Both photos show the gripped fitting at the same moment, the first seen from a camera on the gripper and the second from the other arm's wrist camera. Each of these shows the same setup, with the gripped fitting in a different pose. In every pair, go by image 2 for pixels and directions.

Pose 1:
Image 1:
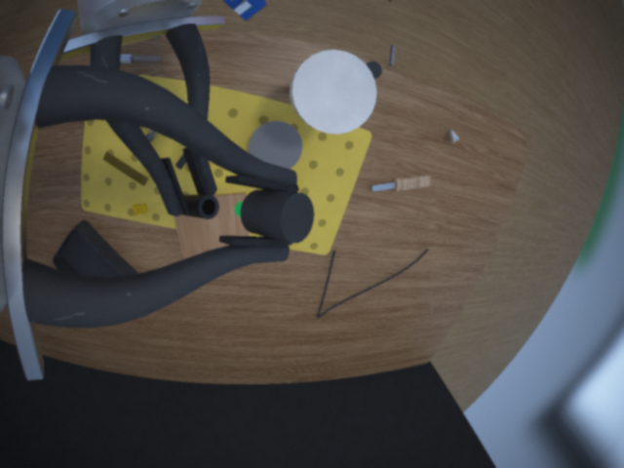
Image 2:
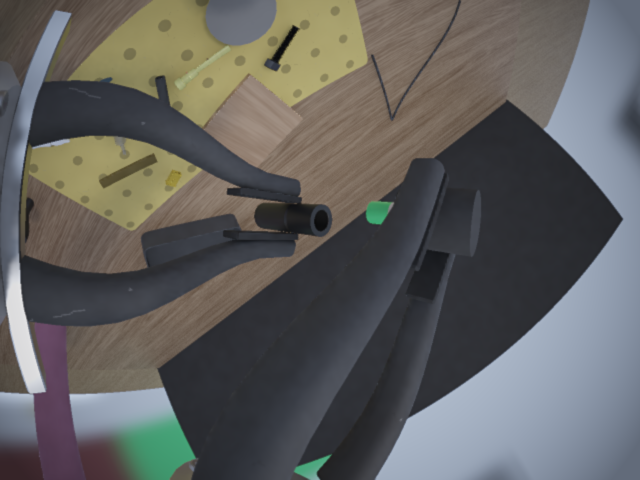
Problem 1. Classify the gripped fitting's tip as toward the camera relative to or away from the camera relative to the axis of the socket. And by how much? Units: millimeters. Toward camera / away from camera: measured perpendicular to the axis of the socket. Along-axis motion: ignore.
away, 2.4 mm
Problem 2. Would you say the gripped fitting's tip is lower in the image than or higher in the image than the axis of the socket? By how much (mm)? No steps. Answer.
higher, 4.4 mm
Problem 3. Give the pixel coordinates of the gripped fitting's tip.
(371, 212)
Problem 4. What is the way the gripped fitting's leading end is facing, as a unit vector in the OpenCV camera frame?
[-0.76, -0.14, 0.64]

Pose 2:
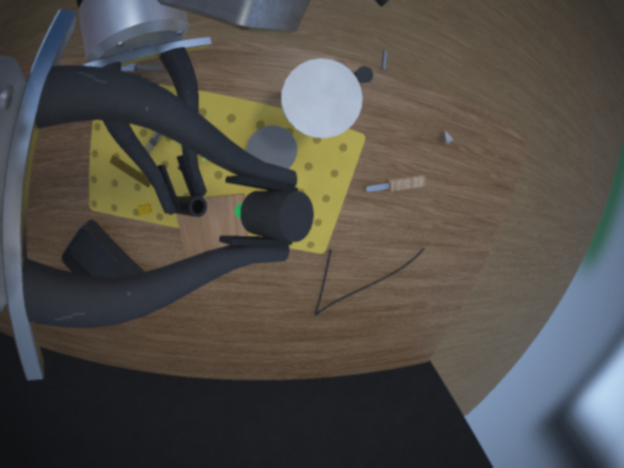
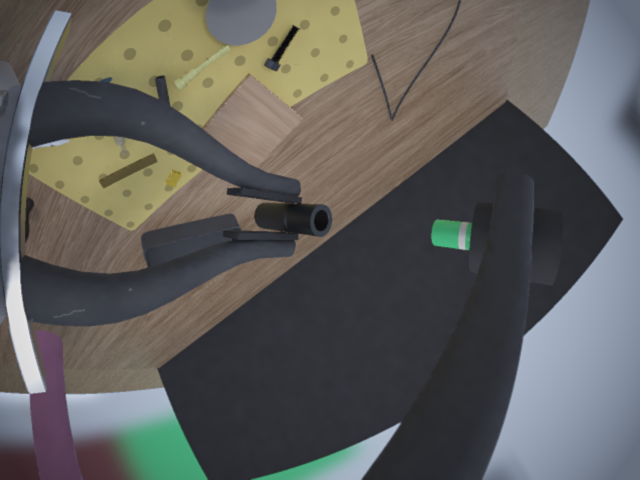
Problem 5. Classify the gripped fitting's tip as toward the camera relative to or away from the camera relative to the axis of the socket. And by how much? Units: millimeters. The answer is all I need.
0.0 mm
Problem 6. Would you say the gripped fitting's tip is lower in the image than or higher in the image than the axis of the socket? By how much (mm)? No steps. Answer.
0.0 mm
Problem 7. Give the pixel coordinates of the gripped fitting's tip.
(435, 232)
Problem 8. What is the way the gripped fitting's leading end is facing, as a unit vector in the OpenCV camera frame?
[-0.74, -0.12, 0.66]

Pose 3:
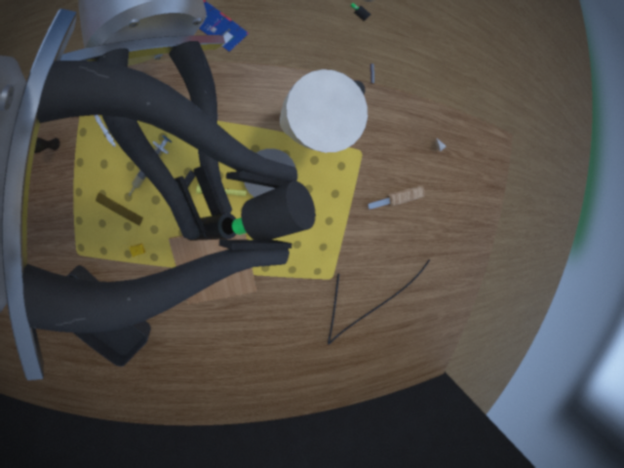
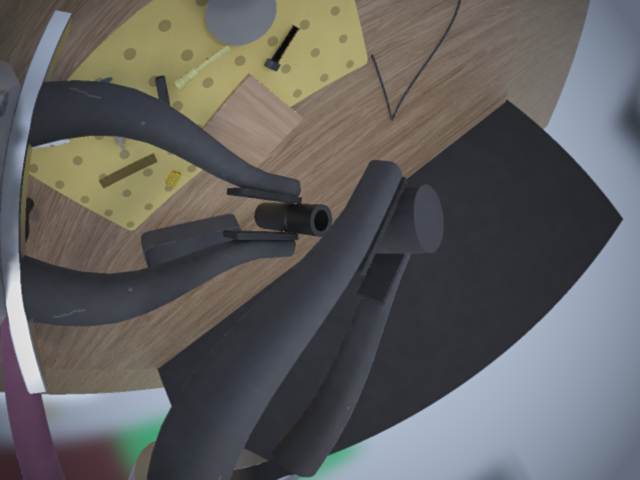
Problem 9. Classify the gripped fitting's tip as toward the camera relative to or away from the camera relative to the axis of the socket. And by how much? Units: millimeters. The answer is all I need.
away, 0.4 mm
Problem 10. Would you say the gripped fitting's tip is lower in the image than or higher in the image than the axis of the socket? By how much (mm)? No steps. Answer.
lower, 1.5 mm
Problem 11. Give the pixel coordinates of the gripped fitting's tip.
(340, 226)
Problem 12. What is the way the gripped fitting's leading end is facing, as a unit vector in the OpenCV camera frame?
[-0.66, 0.03, 0.75]

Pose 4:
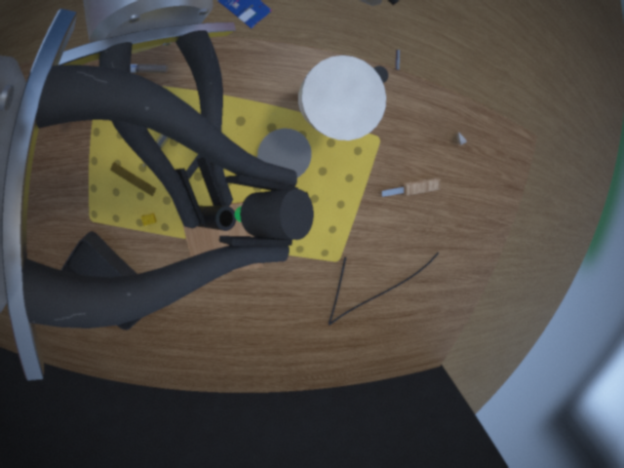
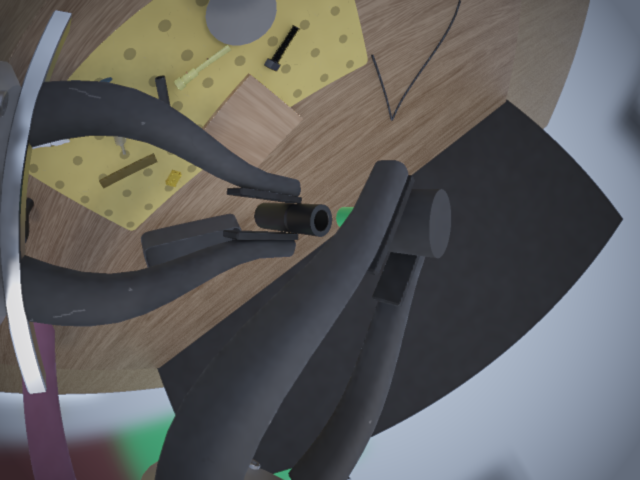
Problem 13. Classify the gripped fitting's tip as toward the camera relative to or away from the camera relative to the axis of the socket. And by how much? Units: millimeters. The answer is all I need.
toward, 1.8 mm
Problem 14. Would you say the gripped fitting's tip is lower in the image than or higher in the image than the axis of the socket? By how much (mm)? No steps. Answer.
higher, 1.8 mm
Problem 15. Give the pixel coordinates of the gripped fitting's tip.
(342, 217)
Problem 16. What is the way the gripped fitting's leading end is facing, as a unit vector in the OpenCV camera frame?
[-0.72, -0.09, 0.69]

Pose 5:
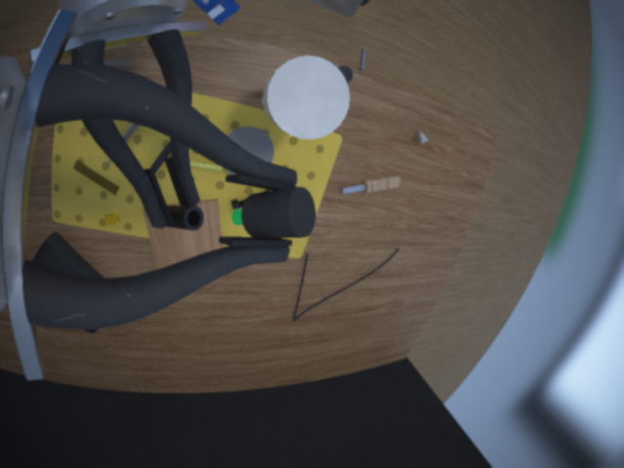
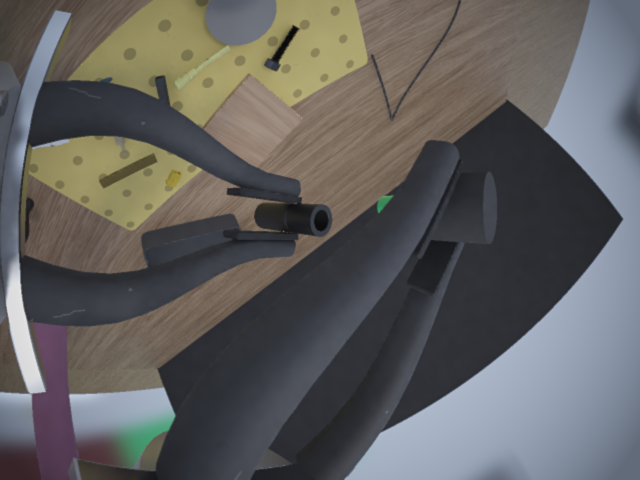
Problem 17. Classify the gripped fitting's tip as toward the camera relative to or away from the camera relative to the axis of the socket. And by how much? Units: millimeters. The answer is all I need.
away, 2.0 mm
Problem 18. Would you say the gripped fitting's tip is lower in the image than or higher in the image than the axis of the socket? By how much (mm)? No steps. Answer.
higher, 6.2 mm
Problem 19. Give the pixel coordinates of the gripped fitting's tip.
(383, 207)
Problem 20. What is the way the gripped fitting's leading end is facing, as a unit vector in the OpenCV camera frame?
[-0.68, -0.06, 0.73]
